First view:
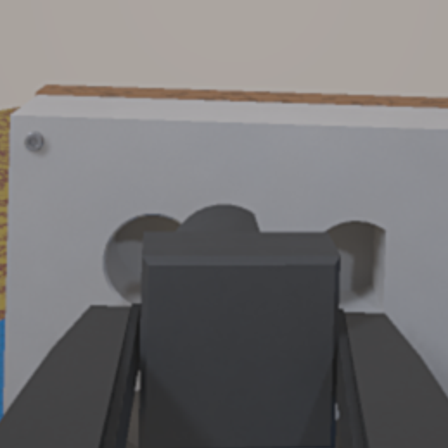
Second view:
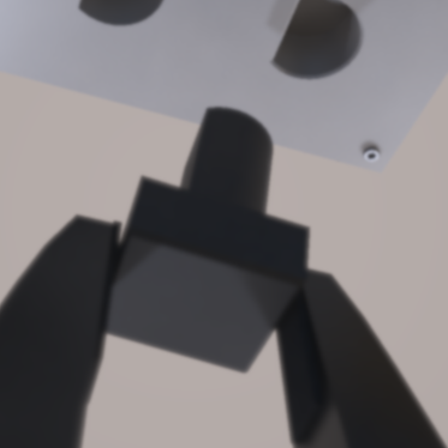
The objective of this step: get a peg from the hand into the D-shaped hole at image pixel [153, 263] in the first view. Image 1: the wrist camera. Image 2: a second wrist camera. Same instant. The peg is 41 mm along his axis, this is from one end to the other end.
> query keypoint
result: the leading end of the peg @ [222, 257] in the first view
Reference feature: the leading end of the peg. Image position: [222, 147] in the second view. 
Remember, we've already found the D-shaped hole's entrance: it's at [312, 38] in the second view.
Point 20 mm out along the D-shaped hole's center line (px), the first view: [143, 298]
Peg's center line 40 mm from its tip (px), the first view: [239, 352]
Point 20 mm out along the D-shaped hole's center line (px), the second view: [316, 94]
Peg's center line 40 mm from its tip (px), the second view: [193, 303]
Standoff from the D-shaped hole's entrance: 29.4 mm
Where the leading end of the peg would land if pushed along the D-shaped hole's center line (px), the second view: [227, 62]
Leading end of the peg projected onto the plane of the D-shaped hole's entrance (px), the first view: [225, 211]
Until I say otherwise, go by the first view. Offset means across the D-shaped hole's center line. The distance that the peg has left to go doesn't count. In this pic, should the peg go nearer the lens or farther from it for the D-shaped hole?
Farther
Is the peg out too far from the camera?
No
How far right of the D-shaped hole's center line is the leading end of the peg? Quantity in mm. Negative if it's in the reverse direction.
13.6
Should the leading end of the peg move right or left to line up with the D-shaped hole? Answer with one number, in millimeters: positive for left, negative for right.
13.6
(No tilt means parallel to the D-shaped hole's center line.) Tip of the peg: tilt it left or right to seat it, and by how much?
Right by 4.7°
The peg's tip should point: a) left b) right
b
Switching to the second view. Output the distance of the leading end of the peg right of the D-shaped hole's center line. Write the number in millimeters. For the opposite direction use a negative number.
-18.8
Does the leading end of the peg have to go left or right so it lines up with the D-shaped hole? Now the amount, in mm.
Right, 18.8 mm
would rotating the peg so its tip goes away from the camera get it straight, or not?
no
